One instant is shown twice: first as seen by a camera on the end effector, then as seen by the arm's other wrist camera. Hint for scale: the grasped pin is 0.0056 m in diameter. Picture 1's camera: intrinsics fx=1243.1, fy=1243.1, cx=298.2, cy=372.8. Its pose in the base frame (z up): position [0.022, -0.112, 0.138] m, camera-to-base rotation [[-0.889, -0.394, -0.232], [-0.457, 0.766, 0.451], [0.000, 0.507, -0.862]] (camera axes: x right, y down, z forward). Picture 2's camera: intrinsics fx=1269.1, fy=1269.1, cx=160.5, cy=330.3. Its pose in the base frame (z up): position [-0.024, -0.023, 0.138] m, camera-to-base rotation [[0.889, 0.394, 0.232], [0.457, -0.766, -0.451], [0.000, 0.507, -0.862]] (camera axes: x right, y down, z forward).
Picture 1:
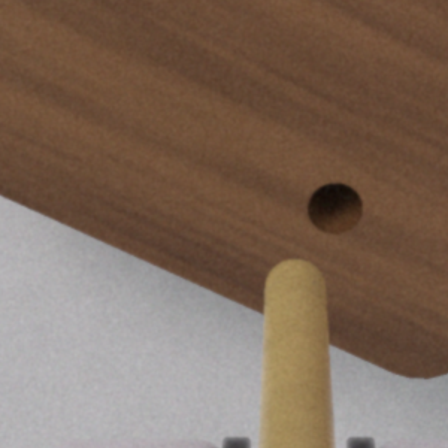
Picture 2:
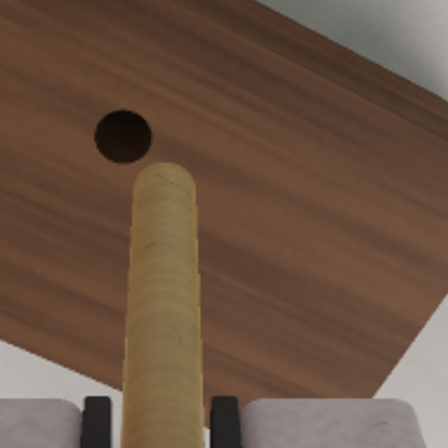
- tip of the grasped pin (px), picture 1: (295, 287)
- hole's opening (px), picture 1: (335, 208)
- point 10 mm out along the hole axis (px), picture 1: (337, 249)
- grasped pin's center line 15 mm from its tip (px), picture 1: (296, 358)
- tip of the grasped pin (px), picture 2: (164, 190)
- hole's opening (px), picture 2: (123, 137)
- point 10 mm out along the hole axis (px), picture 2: (120, 177)
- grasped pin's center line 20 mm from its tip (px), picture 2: (163, 311)
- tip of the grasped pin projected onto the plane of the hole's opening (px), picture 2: (164, 125)
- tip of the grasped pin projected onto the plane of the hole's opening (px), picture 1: (295, 219)
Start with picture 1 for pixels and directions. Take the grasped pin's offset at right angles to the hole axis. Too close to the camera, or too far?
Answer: Too far.
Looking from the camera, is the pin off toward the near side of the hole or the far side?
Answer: Far side
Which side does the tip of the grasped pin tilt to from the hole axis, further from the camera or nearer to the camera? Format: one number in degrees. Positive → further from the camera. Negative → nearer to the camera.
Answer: 3.2
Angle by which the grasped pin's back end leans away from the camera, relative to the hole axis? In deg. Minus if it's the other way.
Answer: -3.2
